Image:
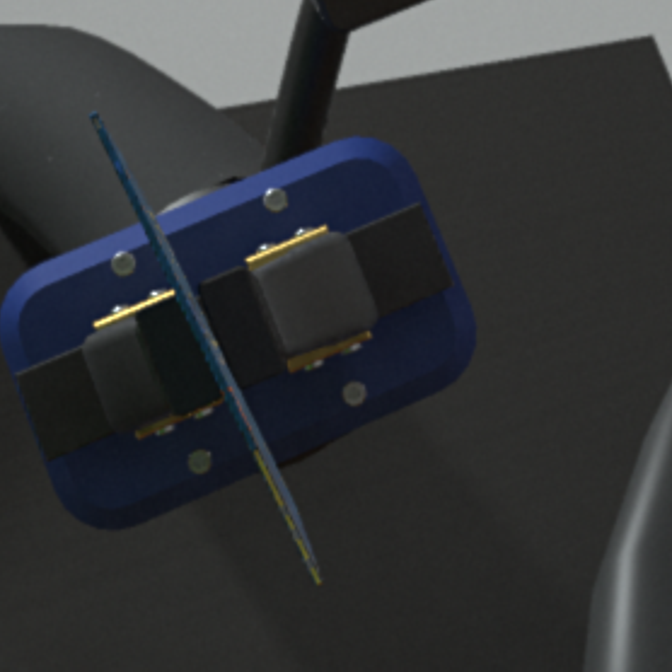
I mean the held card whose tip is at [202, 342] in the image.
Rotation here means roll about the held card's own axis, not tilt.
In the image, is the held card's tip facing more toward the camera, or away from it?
Toward
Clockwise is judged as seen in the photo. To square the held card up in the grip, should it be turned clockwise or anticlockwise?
Clockwise
